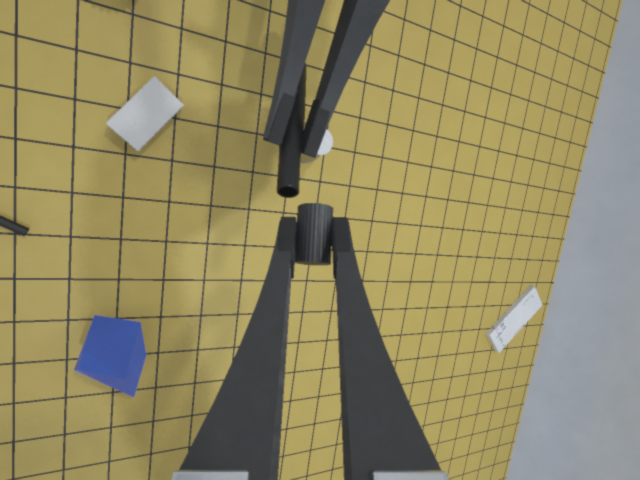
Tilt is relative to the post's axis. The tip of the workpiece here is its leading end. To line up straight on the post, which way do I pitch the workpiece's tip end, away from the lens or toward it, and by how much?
Away from the lens, 17.3°

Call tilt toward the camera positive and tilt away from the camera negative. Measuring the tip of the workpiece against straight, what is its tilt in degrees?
+17.3°

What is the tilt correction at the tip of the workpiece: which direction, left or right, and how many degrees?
Left, 1.5°

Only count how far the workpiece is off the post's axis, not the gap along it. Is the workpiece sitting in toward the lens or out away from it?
out

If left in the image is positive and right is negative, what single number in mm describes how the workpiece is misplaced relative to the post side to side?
-14 mm
